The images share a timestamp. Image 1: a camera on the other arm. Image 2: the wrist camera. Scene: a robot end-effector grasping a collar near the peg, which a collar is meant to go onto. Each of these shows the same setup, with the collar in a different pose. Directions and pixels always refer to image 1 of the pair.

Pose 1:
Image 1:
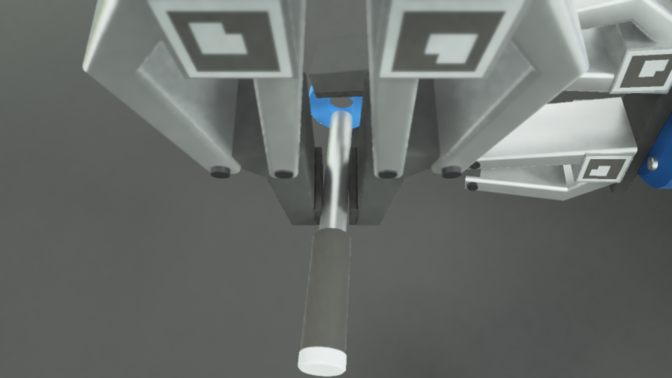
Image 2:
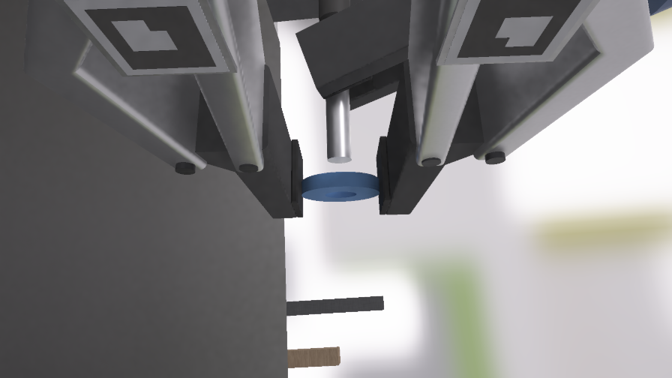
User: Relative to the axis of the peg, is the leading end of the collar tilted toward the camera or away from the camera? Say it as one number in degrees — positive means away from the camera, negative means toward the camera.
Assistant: 0

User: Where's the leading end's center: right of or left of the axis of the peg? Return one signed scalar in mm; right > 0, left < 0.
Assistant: -0.6
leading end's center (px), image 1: (341, 106)
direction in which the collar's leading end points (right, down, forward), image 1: [-0.06, 0.79, -0.60]

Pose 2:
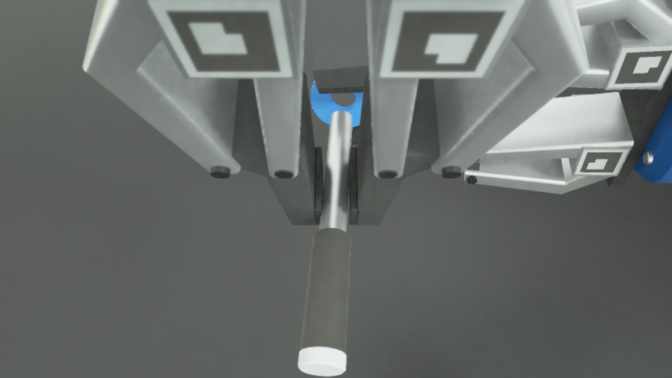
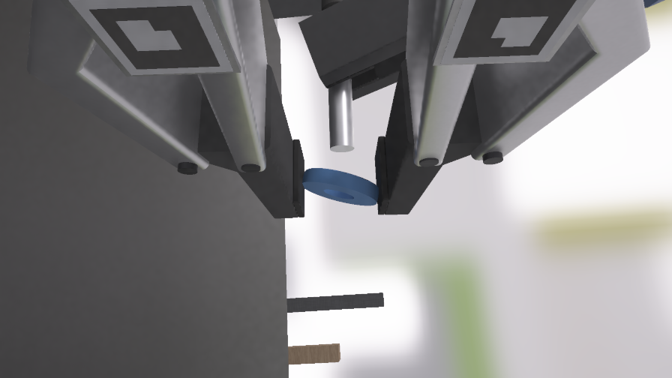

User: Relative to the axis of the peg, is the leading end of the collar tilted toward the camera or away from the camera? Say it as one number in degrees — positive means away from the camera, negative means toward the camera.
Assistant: -15

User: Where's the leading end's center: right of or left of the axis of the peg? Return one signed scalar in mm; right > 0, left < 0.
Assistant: -0.2
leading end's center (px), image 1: (342, 99)
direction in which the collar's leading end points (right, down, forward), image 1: [-0.12, 0.60, -0.79]

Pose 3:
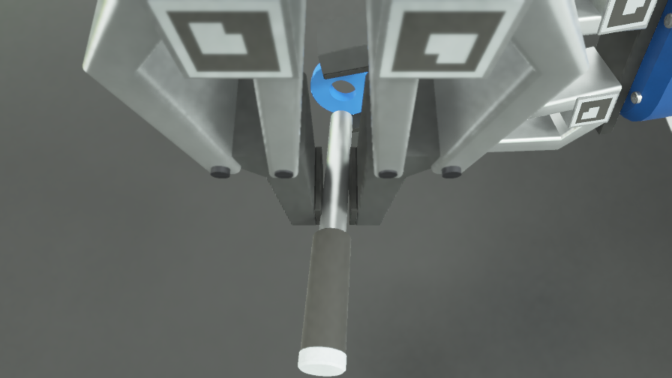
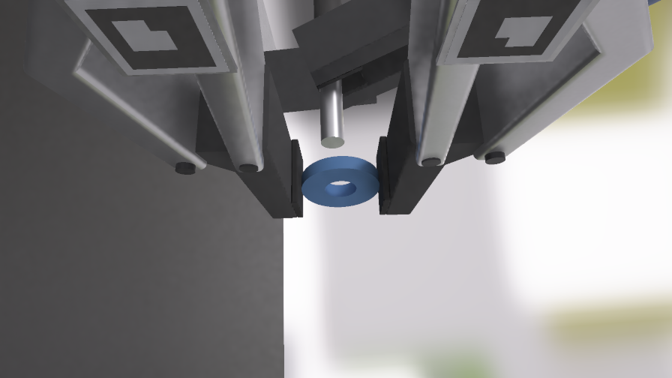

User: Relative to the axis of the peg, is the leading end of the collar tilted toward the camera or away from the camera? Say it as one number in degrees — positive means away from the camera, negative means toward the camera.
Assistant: 2

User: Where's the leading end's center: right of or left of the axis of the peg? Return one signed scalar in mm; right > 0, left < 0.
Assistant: -0.5
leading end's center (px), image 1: (342, 91)
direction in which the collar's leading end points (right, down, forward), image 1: [-0.16, 0.80, -0.58]

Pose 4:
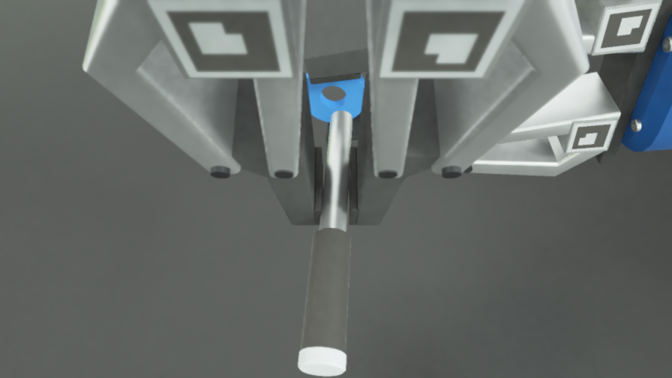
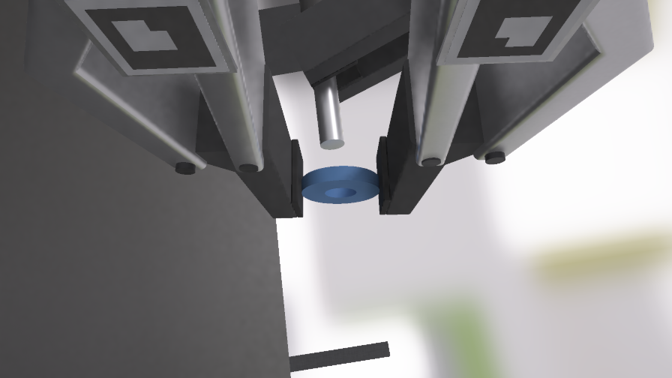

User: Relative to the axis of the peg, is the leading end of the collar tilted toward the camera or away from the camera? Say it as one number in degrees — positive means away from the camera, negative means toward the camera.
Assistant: -5

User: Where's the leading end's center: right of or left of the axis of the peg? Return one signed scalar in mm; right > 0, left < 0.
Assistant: -4.2
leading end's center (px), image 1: (333, 97)
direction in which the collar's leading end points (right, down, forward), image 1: [-0.07, 0.74, -0.67]

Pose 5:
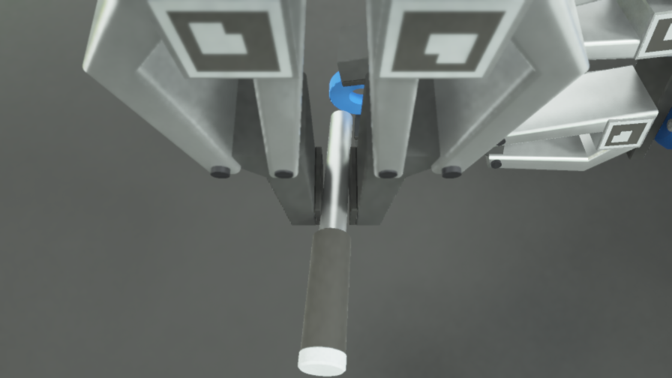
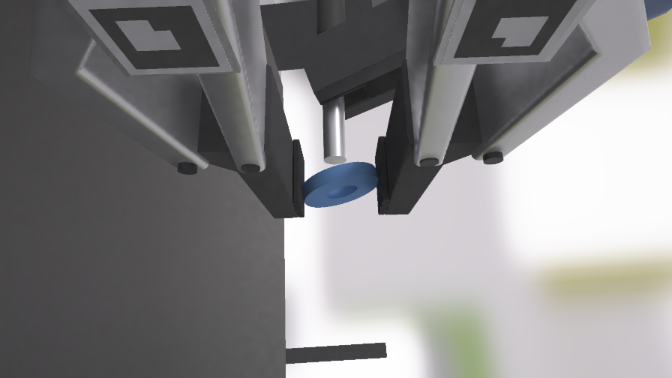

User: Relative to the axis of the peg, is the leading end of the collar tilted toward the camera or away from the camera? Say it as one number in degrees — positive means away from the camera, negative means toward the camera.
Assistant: 14

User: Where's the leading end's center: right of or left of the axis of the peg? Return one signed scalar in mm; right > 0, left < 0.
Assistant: 8.3
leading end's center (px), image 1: (362, 96)
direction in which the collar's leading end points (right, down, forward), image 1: [-0.03, 0.92, -0.39]
